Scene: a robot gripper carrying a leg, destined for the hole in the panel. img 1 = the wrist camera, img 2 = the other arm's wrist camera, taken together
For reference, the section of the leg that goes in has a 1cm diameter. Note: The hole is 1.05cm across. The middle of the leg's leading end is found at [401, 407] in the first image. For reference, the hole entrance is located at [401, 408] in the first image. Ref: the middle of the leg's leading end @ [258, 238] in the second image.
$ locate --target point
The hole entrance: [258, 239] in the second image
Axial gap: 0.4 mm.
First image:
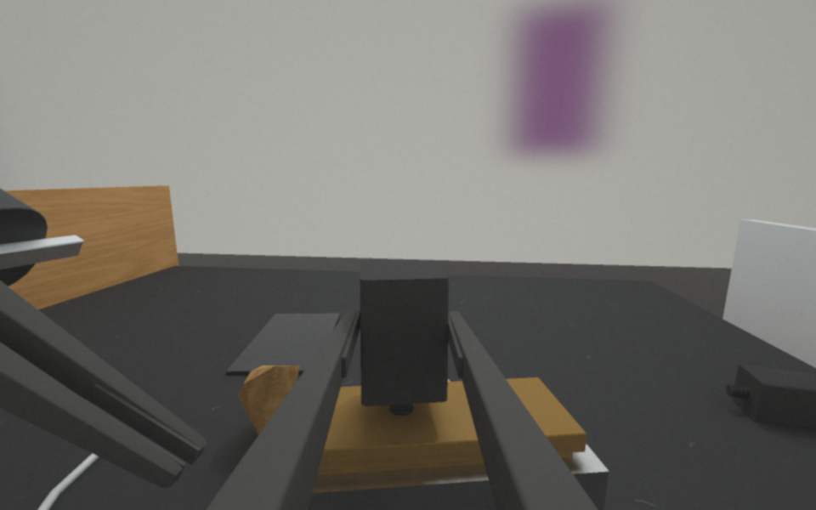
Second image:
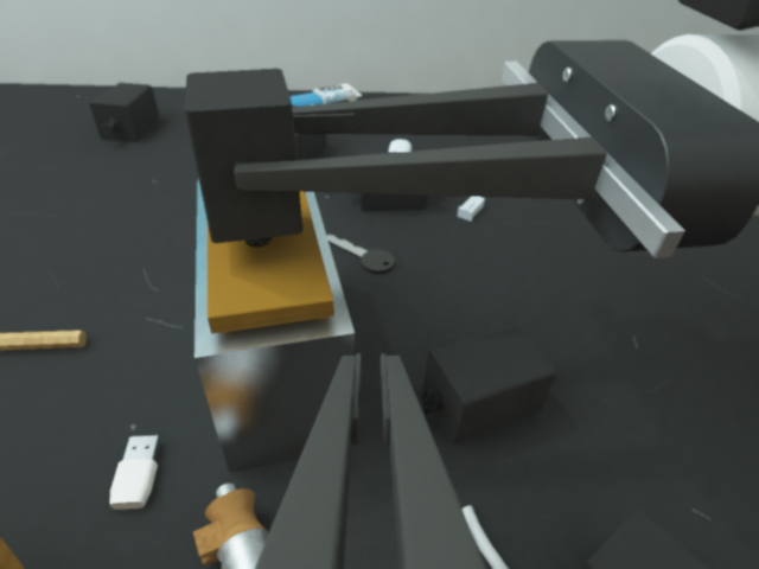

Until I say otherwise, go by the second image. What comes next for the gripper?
It's lined up and straight, so guide it straight in.
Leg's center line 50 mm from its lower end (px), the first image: [401, 291]
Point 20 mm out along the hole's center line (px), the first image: [401, 363]
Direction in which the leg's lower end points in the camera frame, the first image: [0.00, 0.98, 0.20]
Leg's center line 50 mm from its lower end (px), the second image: [240, 115]
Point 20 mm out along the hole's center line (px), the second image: [252, 195]
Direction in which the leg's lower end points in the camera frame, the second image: [-0.03, 0.75, 0.66]
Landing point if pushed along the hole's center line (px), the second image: [258, 239]
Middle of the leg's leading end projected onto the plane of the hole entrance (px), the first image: [401, 408]
